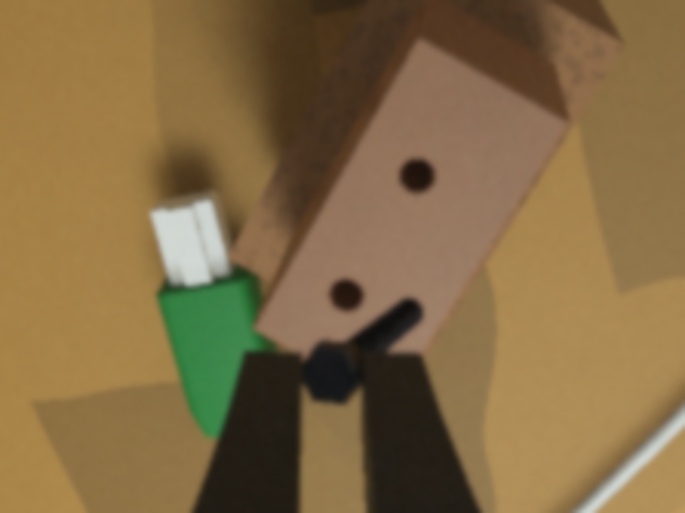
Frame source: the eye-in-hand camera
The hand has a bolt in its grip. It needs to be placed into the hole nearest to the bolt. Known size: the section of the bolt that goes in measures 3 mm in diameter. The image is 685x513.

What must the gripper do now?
Tilt the bolt's rear end 13 deg to the right and 7 deg further from the camera, pivoting on its tip. Shift the bolt 1.4 mm to the left and 3.1 mm nearer to the camera. Then guide it straight in.
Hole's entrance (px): x=417, y=175
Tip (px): x=410, y=311
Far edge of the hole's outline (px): x=414, y=192
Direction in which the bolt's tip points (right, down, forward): [0.33, -0.21, 0.92]
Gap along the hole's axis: 36.7 mm
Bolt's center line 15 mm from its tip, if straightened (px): x=401, y=375
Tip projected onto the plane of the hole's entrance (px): x=425, y=201
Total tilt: 15 deg
